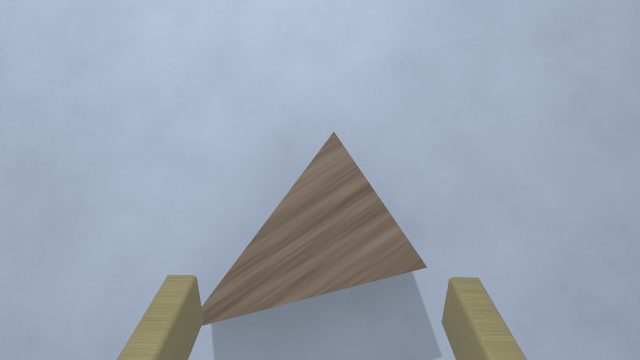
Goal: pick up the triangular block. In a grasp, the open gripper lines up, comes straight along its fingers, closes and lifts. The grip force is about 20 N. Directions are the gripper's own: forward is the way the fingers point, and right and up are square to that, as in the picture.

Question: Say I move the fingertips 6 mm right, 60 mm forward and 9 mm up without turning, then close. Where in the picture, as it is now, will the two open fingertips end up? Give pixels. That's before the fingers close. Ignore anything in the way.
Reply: [254, 185] and [421, 186]

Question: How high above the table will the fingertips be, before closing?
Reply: 46 mm

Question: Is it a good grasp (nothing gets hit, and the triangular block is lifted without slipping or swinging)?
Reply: No.

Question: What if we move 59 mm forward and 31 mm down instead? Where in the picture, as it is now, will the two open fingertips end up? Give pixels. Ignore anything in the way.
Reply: [246, 262] and [398, 263]

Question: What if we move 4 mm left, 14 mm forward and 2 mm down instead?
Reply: [201, 272] and [417, 274]

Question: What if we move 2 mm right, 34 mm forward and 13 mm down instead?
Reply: [236, 264] and [419, 265]

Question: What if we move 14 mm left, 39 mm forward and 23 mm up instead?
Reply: [189, 176] and [383, 177]

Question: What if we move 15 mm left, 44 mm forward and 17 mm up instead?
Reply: [191, 185] and [376, 186]
